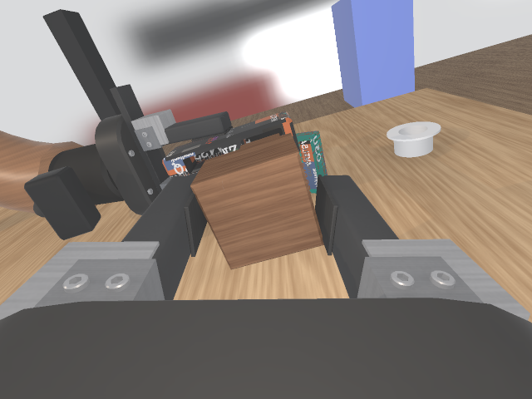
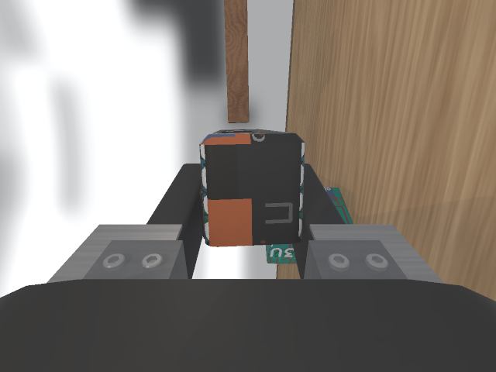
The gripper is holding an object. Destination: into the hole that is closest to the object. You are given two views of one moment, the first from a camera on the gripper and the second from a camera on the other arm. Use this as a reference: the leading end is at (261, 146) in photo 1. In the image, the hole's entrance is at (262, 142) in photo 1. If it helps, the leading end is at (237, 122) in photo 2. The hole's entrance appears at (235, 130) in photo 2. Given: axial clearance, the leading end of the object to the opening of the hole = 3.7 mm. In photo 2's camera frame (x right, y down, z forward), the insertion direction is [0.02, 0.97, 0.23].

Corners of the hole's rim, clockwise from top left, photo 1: (239, 140), (281, 127), (285, 143), (245, 156)
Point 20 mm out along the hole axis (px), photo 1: (263, 150)
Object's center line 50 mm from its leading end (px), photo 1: (261, 171)
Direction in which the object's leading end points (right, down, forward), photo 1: [-0.01, -0.44, 0.90]
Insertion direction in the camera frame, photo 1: [-0.01, -0.44, 0.90]
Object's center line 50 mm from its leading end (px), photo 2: (235, 12)
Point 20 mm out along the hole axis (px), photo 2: (234, 89)
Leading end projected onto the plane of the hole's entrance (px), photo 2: (238, 130)
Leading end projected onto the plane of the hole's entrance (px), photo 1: (261, 144)
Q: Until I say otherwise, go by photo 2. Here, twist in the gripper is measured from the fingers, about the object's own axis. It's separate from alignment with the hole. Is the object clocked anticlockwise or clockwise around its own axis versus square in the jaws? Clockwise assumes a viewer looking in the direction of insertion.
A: Anticlockwise
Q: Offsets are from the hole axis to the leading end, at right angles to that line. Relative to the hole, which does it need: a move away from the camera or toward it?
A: away
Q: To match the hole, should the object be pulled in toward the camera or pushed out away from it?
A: Pushed out
